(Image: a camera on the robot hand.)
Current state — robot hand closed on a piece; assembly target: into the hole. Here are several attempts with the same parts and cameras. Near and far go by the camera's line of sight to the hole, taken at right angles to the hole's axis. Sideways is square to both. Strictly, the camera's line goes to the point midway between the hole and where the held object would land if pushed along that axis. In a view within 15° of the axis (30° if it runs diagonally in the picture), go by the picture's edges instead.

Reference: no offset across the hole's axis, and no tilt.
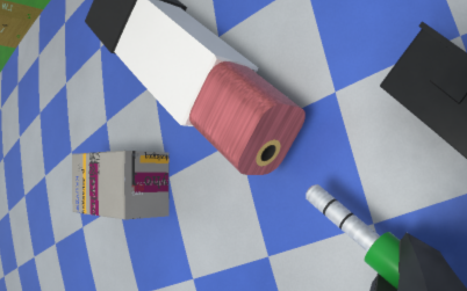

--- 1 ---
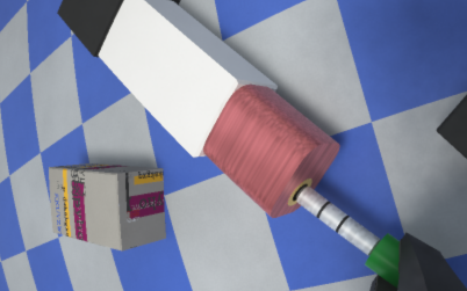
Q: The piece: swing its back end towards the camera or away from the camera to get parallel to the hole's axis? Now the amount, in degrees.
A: towards, 1°

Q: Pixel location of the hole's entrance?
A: (299, 192)

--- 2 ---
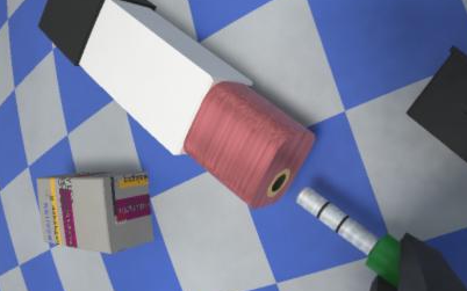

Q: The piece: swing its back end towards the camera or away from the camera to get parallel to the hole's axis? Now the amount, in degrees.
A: 0°

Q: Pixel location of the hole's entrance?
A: (278, 182)

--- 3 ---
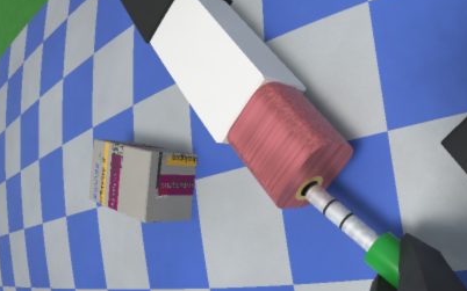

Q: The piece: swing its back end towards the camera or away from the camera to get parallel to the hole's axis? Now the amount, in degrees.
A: away, 2°

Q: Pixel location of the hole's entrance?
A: (309, 188)

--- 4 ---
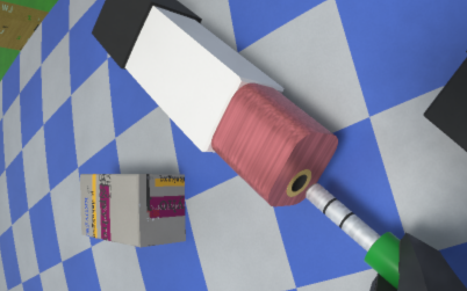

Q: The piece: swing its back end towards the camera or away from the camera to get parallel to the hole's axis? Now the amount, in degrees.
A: towards, 1°

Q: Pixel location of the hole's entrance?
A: (299, 183)

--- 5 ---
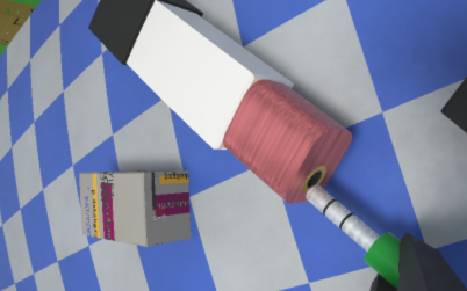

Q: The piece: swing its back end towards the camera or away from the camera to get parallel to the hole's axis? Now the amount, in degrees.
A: away, 3°

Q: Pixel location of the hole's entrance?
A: (314, 179)

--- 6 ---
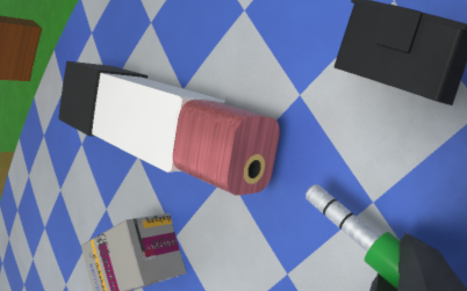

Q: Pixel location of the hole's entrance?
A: (254, 169)

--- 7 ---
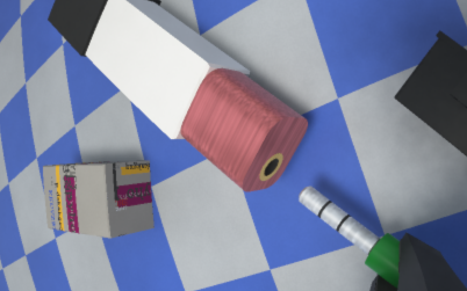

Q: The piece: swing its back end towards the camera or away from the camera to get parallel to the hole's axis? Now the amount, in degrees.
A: 0°

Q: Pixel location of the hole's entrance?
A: (271, 167)
